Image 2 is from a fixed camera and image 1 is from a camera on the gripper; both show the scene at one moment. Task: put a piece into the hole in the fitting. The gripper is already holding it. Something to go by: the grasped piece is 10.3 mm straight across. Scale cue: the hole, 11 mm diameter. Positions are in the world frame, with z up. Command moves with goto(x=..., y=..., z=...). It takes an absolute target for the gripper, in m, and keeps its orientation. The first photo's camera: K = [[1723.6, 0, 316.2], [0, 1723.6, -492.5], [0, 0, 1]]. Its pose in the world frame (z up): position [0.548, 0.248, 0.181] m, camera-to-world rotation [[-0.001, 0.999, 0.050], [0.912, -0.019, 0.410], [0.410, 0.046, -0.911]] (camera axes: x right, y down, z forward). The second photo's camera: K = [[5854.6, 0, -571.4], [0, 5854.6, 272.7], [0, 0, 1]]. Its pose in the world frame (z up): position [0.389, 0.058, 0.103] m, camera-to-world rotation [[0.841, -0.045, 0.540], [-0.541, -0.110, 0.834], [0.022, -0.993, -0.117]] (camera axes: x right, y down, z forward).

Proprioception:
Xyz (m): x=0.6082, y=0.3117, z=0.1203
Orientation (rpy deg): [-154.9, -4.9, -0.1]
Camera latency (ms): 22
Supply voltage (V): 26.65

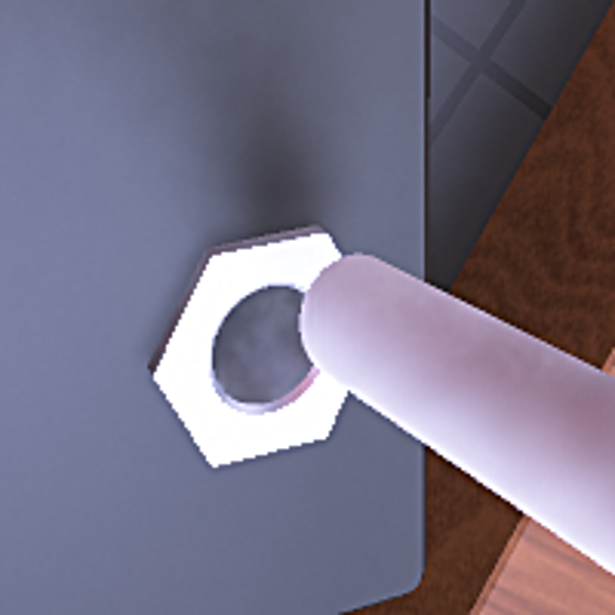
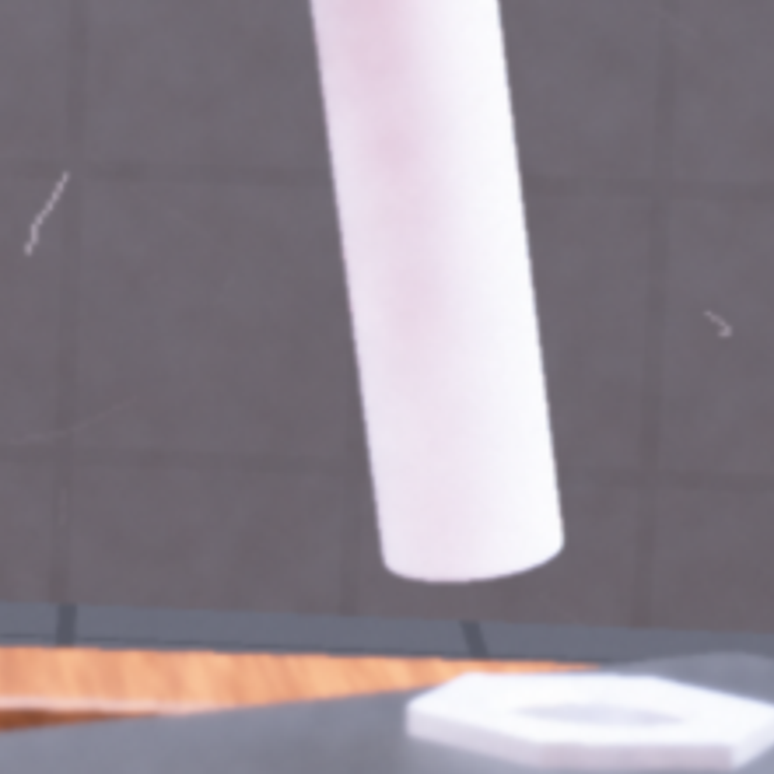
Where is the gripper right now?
x=0.6082, y=0.3117, z=0.1203
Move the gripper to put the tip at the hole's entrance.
goto(x=0.6148, y=0.3077, z=0.1109)
